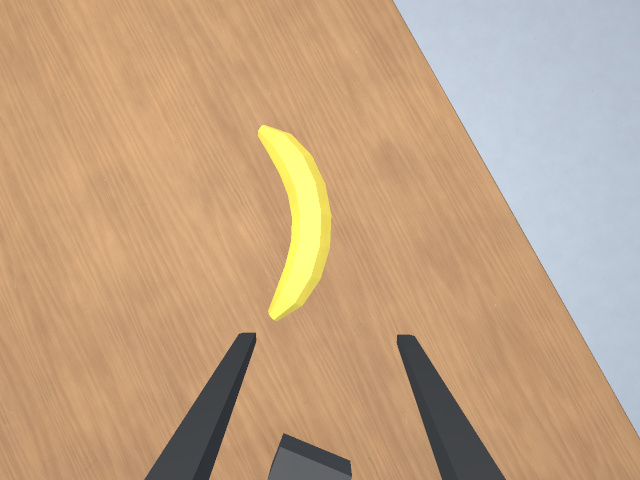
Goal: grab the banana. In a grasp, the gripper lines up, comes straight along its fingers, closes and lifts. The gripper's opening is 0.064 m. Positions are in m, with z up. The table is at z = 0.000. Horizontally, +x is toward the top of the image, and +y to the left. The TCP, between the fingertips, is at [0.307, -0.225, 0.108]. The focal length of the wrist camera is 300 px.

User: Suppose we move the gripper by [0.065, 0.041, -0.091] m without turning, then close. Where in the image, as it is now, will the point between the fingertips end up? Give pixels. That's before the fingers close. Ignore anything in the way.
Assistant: [273, 221]

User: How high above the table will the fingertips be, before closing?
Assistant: 0.017 m

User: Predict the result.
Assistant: A finger hits the banana on the way in.
